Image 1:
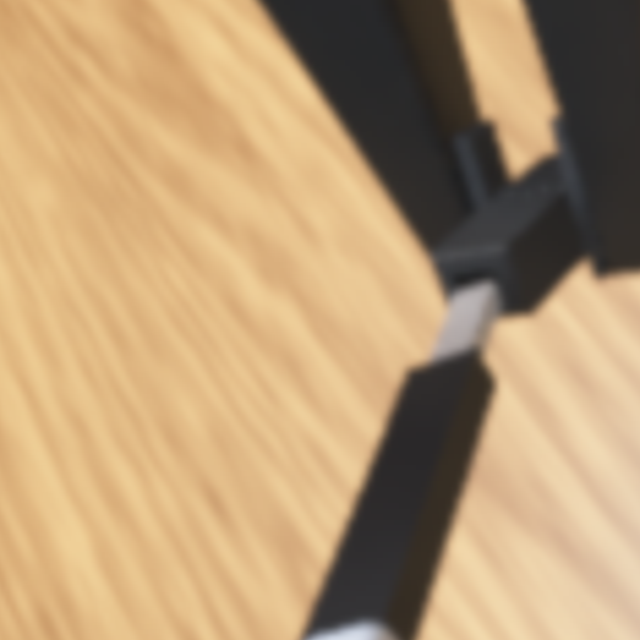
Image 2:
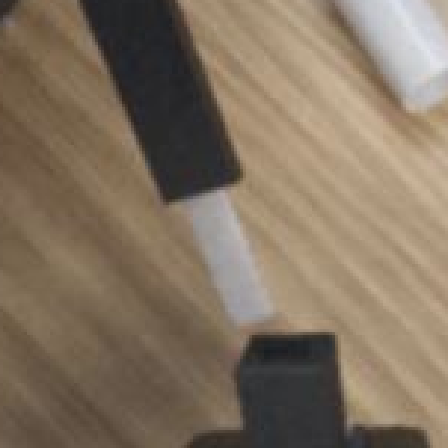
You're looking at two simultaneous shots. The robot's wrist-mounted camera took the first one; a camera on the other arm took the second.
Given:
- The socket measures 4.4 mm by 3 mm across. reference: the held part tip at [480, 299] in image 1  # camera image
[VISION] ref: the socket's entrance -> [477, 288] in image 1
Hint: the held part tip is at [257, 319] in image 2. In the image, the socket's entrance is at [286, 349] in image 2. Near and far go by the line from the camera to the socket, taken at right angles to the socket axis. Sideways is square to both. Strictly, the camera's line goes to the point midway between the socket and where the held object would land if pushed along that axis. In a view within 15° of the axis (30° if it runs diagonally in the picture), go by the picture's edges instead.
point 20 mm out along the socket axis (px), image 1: [361, 400]
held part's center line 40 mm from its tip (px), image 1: [370, 607]
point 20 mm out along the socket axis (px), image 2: [253, 131]
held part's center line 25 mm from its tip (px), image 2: [142, 31]
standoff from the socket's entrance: 3 mm
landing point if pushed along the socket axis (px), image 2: [262, 351]
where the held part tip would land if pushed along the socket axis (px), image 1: [497, 282]

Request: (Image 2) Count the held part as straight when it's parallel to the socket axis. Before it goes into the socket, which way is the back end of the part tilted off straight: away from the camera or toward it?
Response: The back end is tilted 10.6° away from the camera.

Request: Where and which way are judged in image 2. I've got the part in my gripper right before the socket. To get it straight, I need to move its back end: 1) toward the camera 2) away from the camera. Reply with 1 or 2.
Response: 1

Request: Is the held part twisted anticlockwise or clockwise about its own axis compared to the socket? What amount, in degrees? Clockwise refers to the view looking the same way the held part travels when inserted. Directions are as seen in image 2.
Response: Unclear from this view: probably between 5.0° clockwise and 23.0° anticlockwise. I'd look again from closer, or from another side.

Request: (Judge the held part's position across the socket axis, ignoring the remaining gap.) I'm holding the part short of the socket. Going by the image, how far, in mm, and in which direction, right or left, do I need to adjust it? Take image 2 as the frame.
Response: 2 mm, right

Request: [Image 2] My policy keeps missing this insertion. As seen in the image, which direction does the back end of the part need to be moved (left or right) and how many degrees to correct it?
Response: Right, 11.8 degrees

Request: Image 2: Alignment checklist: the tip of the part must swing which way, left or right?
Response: left

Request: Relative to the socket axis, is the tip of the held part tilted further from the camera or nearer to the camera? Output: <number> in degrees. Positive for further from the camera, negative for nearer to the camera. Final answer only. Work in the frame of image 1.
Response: 9.1

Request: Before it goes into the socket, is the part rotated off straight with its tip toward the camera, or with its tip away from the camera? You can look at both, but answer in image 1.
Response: It's rotated with its tip away from the camera.
